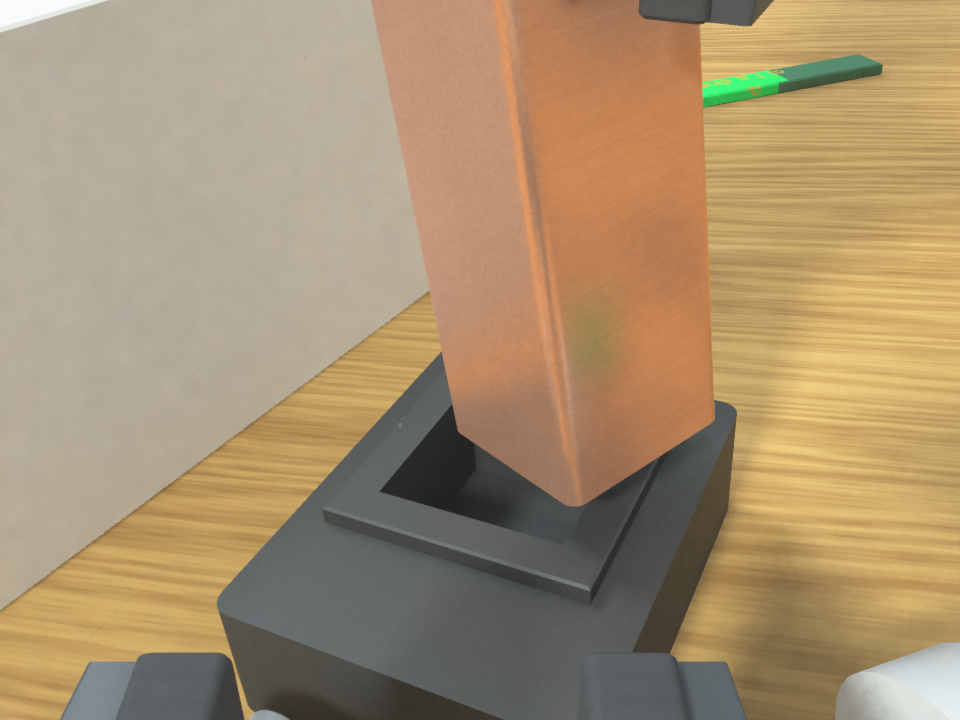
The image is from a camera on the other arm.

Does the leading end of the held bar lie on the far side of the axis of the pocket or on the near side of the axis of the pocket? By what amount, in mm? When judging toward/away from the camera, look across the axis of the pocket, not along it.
2.2 mm to the near side
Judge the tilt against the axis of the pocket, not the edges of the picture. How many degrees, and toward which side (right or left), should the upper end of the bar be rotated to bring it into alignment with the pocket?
5° to the right
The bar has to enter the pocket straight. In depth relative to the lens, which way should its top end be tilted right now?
Toward the lens
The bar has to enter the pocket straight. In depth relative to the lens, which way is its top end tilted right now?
Away from the lens
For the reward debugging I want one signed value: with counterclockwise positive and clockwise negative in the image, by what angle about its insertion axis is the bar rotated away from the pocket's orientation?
-27°
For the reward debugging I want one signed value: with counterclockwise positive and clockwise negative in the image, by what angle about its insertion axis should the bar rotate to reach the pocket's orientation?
27°
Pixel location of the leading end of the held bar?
(582, 422)
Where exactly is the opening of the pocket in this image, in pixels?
(510, 455)
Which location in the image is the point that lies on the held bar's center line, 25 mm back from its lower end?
(565, 281)
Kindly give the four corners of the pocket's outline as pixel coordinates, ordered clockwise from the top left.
(468, 384), (634, 422), (564, 545), (379, 491)
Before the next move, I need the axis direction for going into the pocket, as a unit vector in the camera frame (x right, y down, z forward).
[0.07, 0.83, 0.55]
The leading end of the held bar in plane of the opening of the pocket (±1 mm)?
No
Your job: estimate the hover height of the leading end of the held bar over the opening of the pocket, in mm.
8.0
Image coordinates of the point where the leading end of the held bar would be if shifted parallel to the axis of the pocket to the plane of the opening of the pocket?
(583, 462)
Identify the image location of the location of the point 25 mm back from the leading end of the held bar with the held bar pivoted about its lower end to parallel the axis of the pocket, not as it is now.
(581, 283)
